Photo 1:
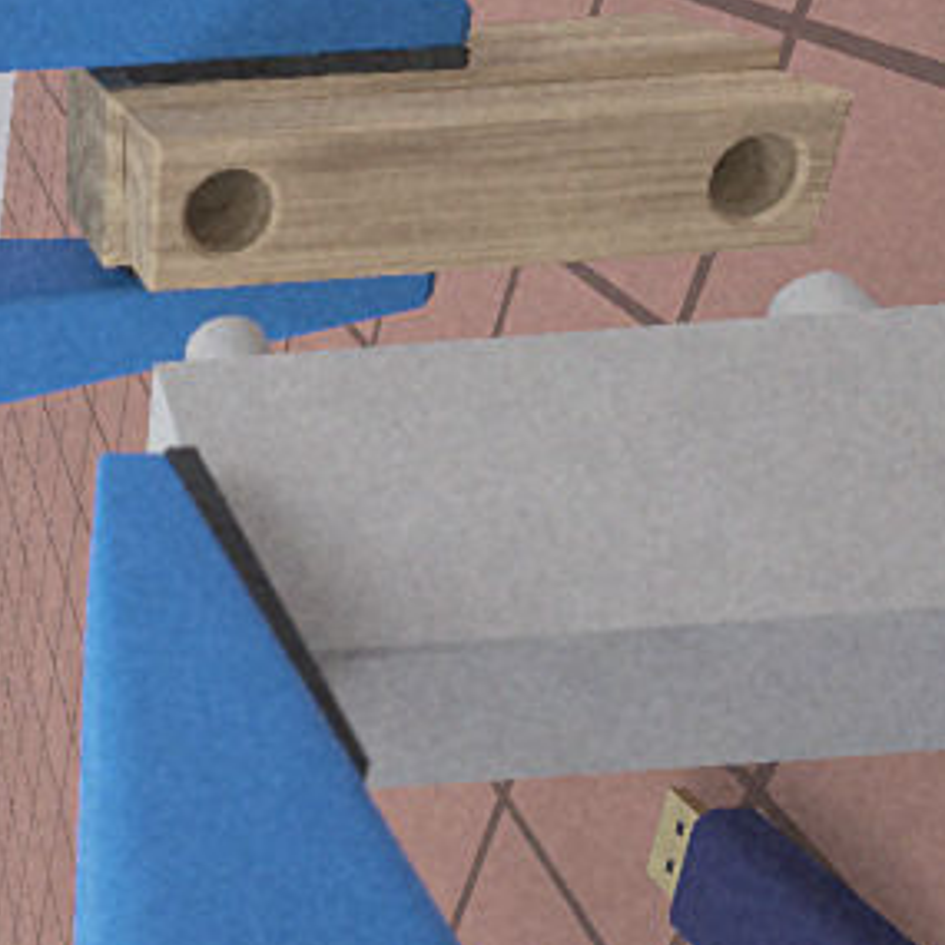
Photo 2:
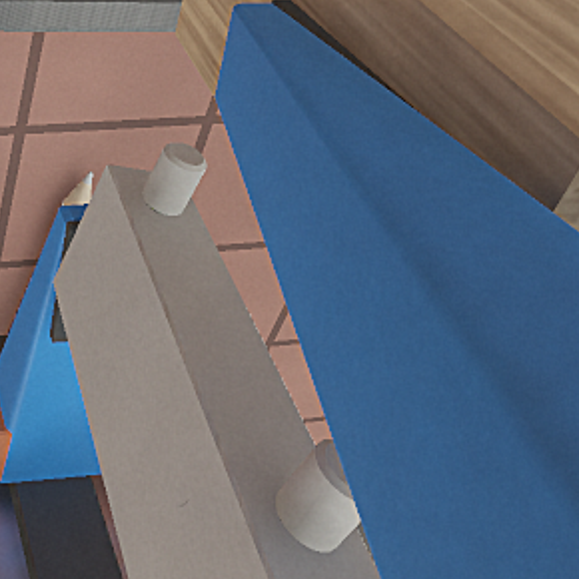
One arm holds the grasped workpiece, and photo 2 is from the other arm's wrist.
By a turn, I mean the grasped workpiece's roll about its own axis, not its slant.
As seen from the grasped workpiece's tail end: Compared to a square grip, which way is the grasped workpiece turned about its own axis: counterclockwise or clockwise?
counterclockwise
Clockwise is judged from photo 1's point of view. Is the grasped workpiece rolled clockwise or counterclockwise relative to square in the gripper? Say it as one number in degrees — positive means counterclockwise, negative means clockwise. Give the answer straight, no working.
4.4
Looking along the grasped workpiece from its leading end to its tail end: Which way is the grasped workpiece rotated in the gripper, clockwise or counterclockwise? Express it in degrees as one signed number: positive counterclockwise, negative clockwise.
-4.4
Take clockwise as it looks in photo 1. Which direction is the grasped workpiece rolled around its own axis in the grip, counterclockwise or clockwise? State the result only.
counterclockwise
